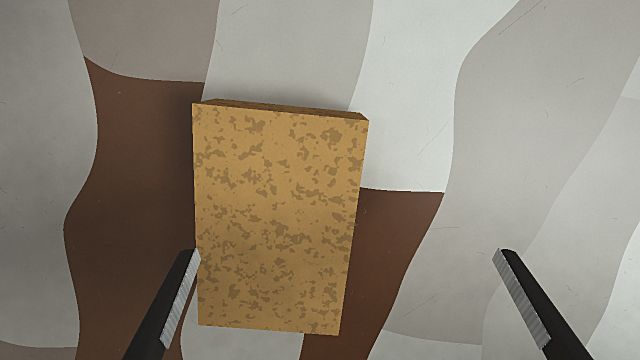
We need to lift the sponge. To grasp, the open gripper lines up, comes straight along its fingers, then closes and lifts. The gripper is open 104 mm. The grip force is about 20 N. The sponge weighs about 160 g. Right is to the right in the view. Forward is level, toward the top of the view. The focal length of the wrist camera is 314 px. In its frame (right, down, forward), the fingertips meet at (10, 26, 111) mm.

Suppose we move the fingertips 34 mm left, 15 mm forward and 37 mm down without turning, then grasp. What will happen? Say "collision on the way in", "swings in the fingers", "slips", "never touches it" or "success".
success

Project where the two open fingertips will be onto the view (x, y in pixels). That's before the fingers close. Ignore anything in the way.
(149, 180) and (381, 181)

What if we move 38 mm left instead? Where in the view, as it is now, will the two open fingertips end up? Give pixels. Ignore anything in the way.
(91, 253) and (387, 254)

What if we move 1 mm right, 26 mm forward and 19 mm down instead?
(210, 166) and (481, 167)
